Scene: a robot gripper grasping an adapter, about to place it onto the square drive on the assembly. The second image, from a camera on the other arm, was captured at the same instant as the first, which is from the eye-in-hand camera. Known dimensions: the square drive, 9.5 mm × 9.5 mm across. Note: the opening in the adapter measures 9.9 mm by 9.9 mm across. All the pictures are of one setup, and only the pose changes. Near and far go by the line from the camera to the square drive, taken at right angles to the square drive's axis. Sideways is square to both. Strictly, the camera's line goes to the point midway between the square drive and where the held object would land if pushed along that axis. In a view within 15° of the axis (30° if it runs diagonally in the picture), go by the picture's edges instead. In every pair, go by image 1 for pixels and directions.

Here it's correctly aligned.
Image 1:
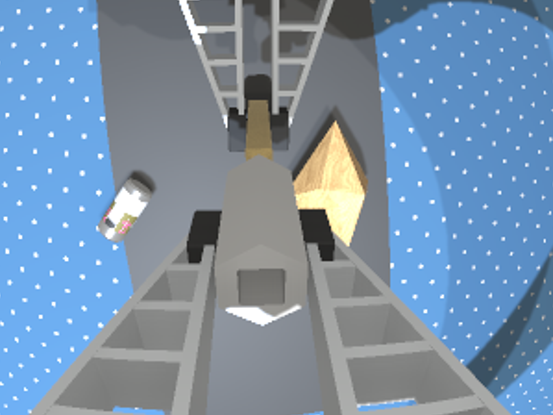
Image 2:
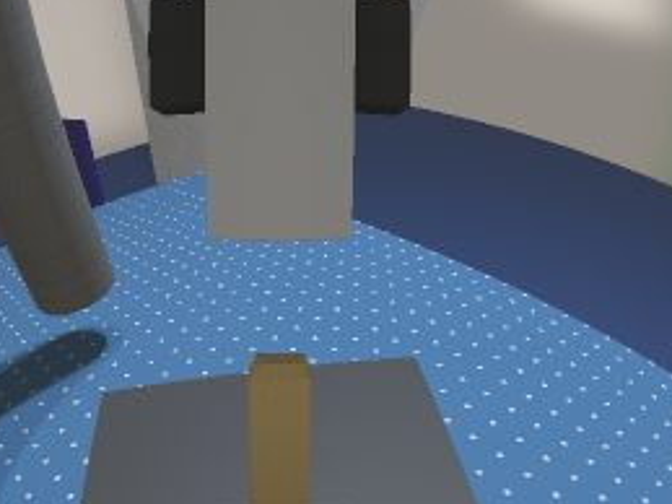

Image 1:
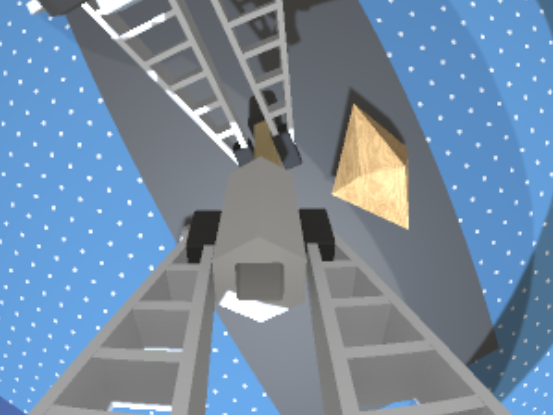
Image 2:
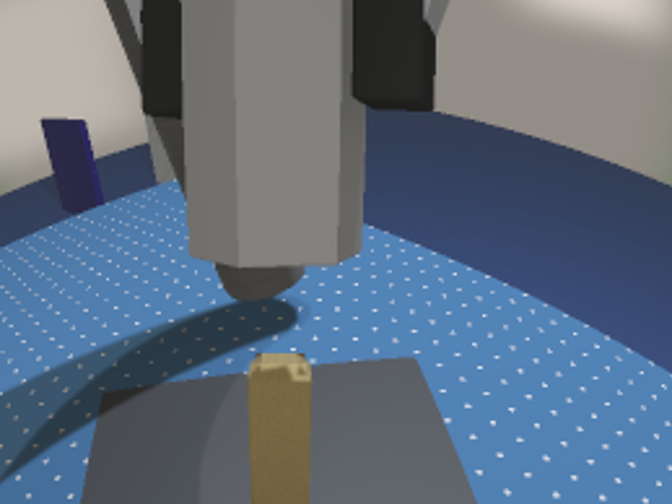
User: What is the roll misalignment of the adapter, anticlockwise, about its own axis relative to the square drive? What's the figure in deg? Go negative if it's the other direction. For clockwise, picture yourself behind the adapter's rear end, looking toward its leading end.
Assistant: -22
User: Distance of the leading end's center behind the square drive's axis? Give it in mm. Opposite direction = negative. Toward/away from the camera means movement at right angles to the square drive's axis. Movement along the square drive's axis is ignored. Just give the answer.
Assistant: -9.9
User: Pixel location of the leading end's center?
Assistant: (261, 189)
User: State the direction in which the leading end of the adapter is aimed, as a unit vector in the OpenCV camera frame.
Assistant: [-0.01, -0.42, 0.91]

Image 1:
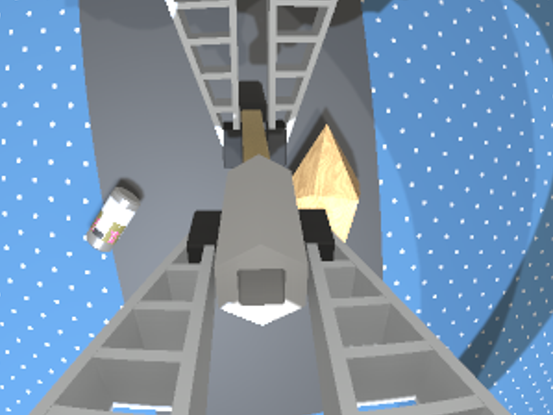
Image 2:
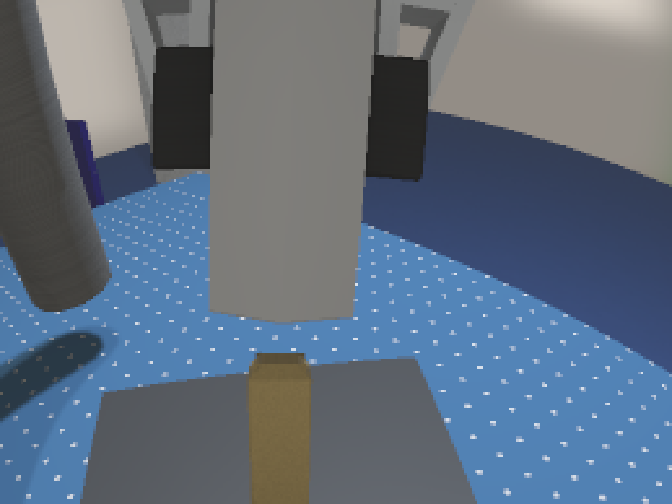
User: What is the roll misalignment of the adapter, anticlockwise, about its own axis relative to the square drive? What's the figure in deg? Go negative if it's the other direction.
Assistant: 0
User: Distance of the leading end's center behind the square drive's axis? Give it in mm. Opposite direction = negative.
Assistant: -4.1
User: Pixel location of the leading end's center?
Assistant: (259, 187)
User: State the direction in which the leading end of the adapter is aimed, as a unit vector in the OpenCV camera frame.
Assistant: [-0.03, -0.46, 0.89]

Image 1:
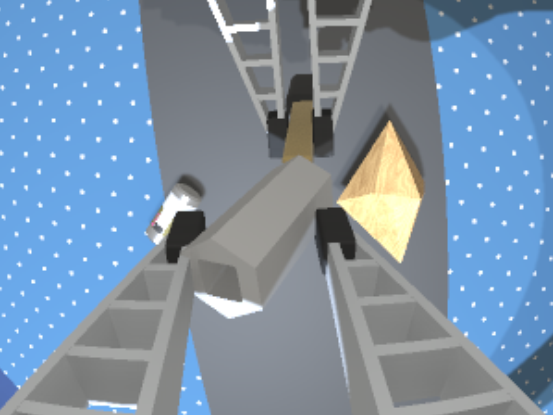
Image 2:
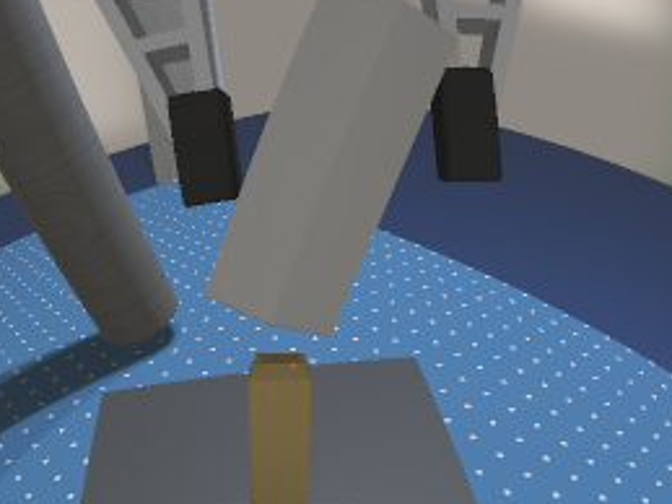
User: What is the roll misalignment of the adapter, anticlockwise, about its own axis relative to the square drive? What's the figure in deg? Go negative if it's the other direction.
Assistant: 3
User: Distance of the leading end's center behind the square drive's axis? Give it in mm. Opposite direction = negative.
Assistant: 1.6
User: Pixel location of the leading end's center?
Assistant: (302, 188)
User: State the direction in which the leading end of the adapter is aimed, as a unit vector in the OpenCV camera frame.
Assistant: [0.43, -0.44, 0.79]

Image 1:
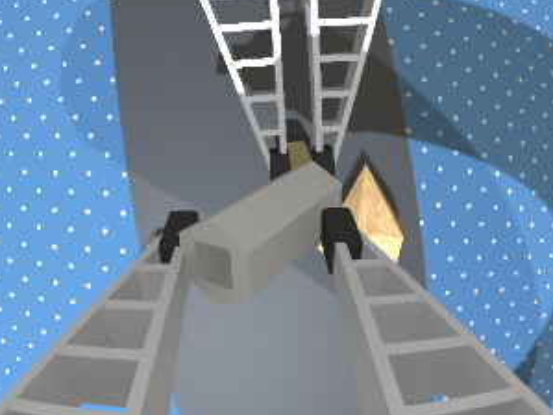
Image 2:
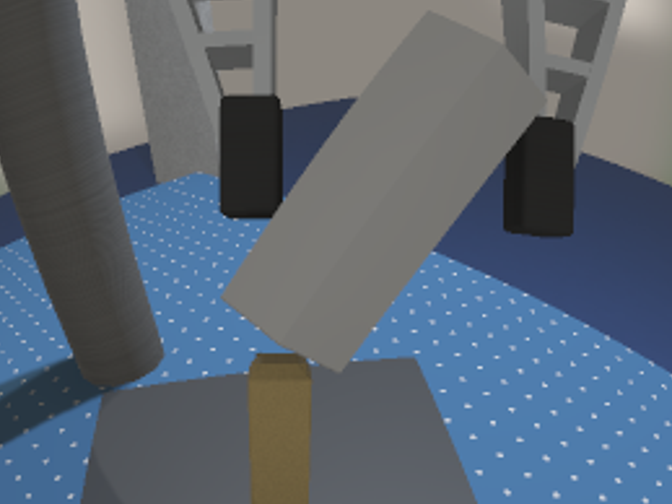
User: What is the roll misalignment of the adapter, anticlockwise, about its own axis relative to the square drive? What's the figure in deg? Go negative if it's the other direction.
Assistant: -4
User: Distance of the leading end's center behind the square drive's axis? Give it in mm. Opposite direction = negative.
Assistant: -4.2
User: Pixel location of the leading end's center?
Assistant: (312, 195)
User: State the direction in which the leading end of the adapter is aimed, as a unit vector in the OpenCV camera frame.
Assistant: [0.53, -0.32, 0.79]
